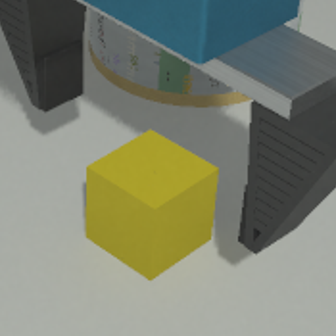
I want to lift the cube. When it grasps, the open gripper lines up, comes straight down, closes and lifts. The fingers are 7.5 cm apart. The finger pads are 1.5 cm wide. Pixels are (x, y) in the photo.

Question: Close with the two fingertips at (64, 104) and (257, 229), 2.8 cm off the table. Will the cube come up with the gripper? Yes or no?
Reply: No
